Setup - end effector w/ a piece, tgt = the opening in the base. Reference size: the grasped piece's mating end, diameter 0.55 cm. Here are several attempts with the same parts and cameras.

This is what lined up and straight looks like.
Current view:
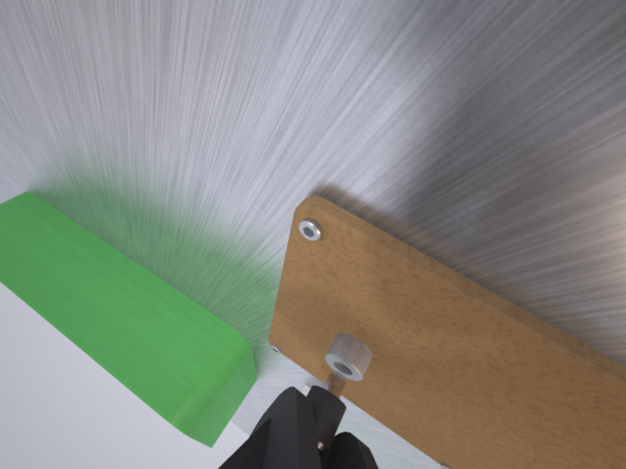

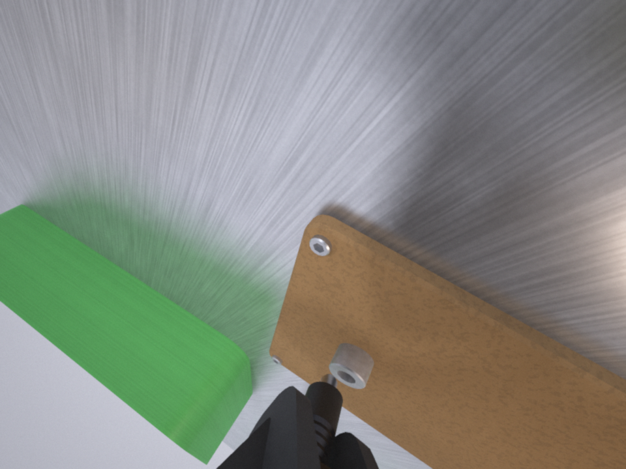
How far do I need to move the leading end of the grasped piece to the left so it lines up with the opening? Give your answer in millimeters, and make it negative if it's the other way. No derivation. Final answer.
-4.2

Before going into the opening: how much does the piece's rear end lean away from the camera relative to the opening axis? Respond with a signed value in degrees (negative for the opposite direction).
-25

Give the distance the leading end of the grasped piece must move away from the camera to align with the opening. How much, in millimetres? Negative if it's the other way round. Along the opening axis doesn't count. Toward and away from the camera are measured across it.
-2.3
